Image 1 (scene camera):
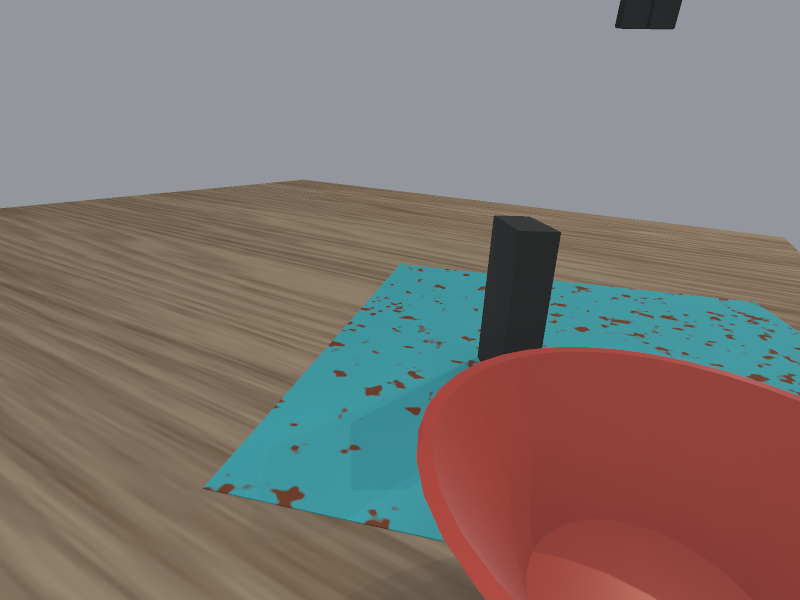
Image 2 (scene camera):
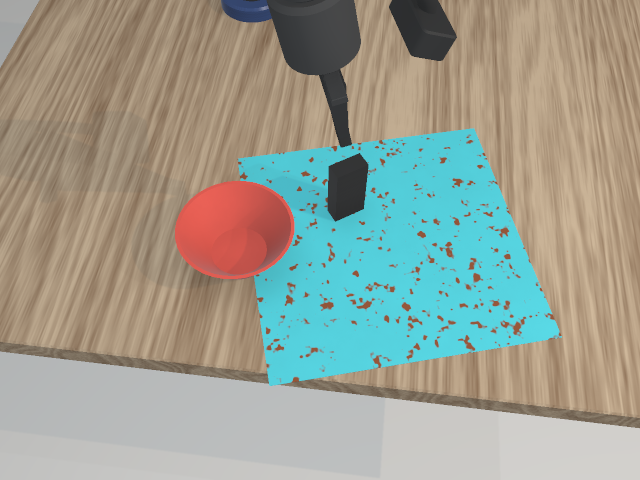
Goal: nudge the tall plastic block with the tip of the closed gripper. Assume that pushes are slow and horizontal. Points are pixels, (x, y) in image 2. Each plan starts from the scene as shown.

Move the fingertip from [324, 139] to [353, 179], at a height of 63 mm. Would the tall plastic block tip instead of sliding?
Yes.

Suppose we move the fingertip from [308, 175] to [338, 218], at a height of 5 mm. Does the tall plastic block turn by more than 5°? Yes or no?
Yes
